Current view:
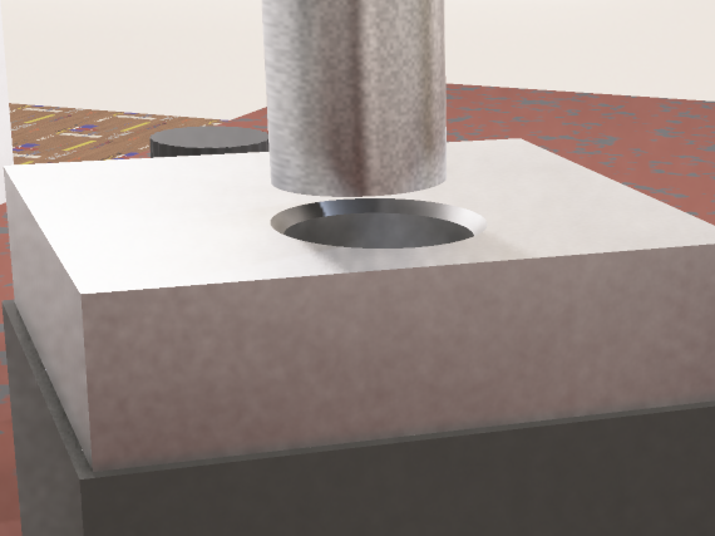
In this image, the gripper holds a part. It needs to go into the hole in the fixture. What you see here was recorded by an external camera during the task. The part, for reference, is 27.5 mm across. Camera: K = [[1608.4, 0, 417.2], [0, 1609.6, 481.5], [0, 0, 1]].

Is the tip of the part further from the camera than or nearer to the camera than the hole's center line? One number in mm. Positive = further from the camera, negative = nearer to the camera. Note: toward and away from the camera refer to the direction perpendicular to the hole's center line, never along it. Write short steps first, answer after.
Leading end at (358, 179), hole at (378, 221)
Gap along the axis ≈ 5.7 mm
Pushed straight in, it lands at (358, 215)
Its miss has a component of 6.6 px further from the camera
Scale that way ≈ 1.47 px/mm
Offset = 6.6 / 1.47 = 4.5 mm
So: +4.5

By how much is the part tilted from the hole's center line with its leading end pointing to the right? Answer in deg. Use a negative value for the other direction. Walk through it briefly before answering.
Leading end at (358, 179)
20 mm back along its center line: (354, 47)
If it were straight, that would be at (358, 47)
The difference has a component of 4.3 px to the left
At about 6.61 px/mm, that's 4.3 / 6.61 = 0.7 mm
Its top leans asin(0.7 / 20) = 2° that way, so its leading end points to the right
So: +2

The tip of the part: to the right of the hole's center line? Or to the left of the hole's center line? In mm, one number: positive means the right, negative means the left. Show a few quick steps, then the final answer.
Leading end at (358, 179), hole at (378, 221)
Gap along the axis ≈ 5.7 mm
Pushed straight in, it lands at (358, 215)
Its miss has a component of 20.2 px to the left
Scale that way ≈ 6.41 px/mm
Offset = 20.2 / 6.41 = 3.2 mm
So: -3.2

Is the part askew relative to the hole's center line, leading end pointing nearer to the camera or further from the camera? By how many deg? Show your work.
If it were straight, the part would be seen about 78° from end-on
It's seen about 79° from end-on
Its top leans 79 - 78 = 1° further from the camera, so its leading end points nearer to the camera
So: 1° nearer

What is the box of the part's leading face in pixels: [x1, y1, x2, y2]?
[271, 162, 446, 197]

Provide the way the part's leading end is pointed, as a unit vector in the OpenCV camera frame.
[0.02, 0.93, 0.37]
